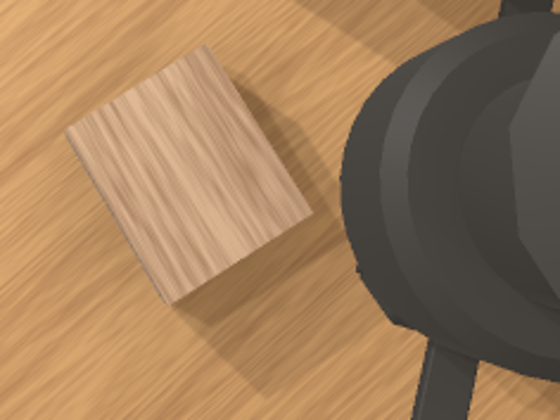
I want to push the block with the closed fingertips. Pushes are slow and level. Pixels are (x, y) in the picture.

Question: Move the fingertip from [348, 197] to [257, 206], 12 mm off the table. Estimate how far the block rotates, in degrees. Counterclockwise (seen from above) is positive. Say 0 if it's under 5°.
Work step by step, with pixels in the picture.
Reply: In the picture, it goes mostly left.
The center of mass is at [183, 172].
The push's line passes below the center of mass.
Pushing left, below the center of mass, turns it clockwise.
Answer: -16
